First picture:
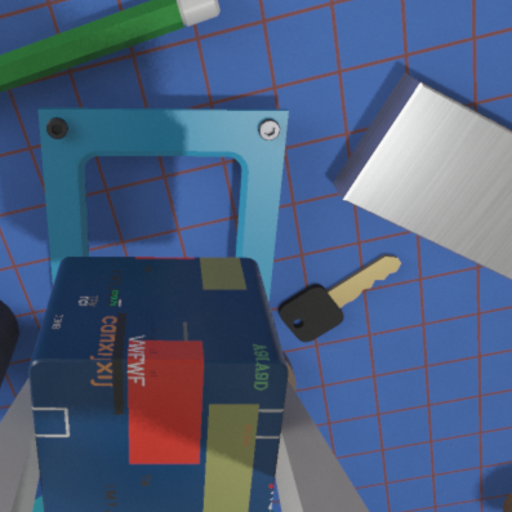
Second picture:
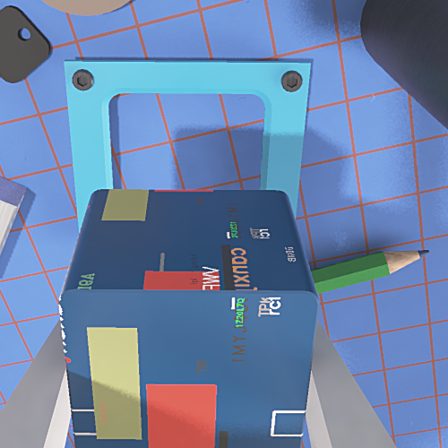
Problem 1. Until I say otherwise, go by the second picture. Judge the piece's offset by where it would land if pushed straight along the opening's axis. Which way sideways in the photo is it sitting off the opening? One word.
right
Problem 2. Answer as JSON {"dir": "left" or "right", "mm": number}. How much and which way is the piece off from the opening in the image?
{"dir": "right", "mm": 1.2}
